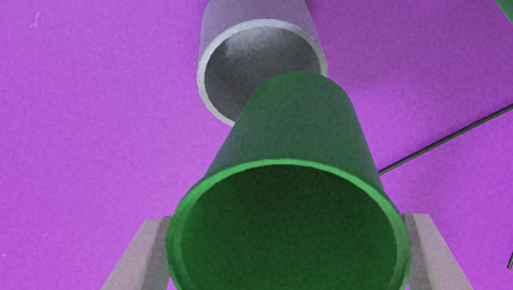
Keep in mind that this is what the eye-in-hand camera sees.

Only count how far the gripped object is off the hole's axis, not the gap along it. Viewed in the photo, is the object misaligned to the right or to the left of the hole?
Right
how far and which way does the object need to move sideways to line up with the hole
8.3 mm left
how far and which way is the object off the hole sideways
8.3 mm right
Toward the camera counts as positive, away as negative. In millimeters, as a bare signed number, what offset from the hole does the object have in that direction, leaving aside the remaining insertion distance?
-7.5
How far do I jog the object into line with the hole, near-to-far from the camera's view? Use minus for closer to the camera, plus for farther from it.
-7.5 mm
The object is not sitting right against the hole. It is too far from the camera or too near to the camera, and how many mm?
Too far from the camera, by 7.5 mm.
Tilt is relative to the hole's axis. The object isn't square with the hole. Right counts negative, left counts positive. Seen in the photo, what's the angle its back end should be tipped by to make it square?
-10°
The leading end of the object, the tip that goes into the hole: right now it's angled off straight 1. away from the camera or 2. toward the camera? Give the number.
1
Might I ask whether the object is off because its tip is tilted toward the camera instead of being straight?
No
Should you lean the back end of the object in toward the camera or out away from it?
away
